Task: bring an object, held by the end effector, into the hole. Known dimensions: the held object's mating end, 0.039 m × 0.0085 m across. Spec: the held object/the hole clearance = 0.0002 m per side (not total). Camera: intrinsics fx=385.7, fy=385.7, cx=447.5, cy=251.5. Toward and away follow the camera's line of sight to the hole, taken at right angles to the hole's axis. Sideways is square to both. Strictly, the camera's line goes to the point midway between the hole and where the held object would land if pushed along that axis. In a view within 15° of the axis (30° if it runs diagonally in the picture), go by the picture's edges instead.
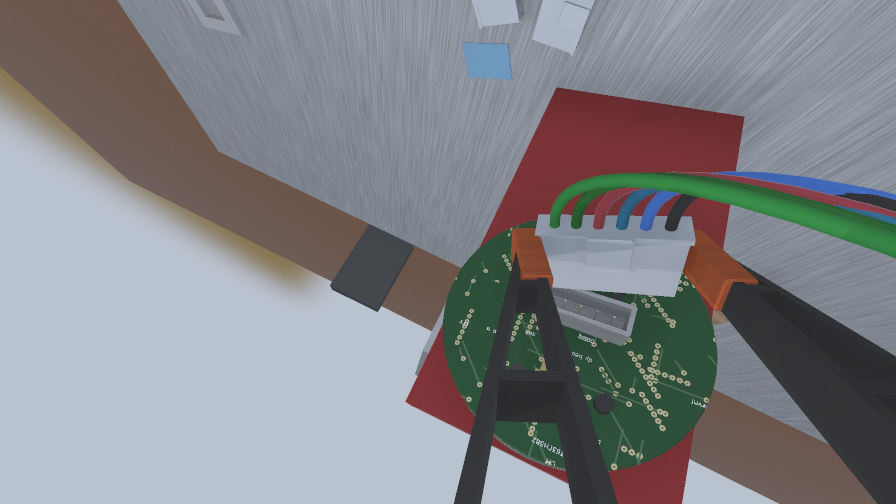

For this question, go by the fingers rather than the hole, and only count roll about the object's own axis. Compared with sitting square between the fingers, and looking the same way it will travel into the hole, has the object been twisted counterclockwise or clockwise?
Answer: clockwise
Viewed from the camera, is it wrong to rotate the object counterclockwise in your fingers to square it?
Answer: No
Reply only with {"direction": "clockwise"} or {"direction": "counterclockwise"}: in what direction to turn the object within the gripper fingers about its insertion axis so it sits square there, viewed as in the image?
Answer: {"direction": "counterclockwise"}
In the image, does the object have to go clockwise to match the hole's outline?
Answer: Yes.
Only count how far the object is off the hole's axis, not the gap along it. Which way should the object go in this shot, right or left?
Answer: It should go left.
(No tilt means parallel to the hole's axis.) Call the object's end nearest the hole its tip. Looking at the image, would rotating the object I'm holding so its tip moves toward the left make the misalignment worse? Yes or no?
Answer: No
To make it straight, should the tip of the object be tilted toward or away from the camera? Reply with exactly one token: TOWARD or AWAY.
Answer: AWAY
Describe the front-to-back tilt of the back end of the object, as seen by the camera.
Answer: Leaning away from the camera
